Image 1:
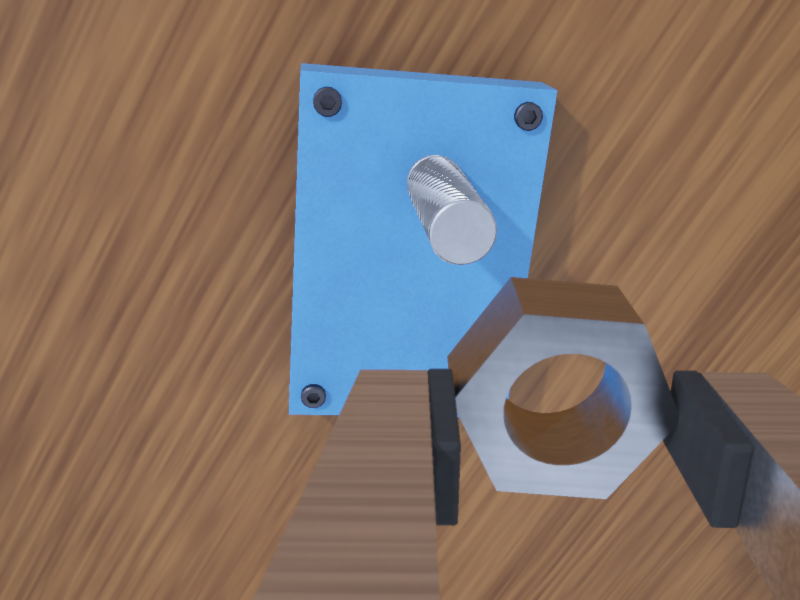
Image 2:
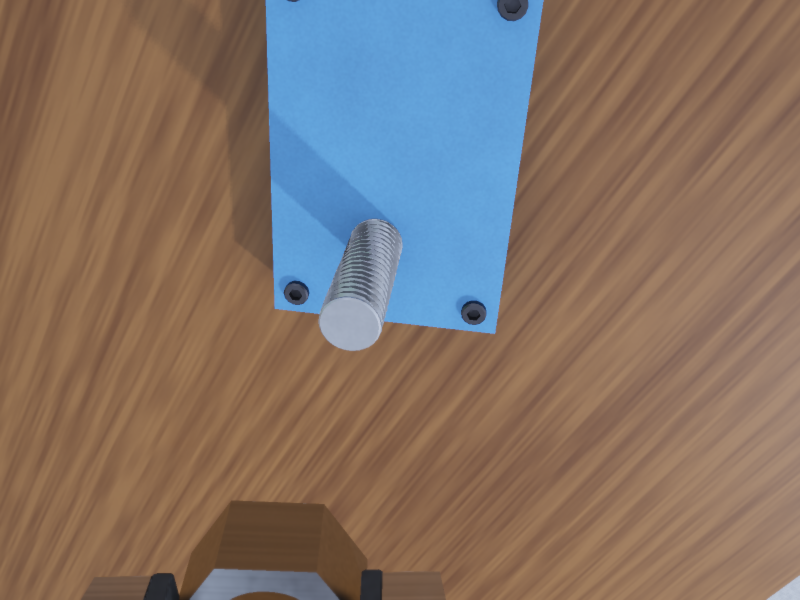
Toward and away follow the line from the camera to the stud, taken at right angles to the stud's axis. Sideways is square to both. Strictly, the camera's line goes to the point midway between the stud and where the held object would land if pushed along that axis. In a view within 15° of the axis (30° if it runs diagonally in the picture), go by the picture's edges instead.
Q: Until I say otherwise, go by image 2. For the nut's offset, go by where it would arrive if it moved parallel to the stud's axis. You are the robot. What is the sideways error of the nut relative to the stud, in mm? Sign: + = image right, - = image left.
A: +1 mm
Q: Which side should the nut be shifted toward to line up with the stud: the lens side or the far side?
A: the lens side
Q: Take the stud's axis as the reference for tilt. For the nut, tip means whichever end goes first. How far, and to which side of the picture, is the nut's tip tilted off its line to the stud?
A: 7° to the left
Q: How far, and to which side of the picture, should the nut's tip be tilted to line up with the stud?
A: 7° to the right
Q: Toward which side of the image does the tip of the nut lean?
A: Left
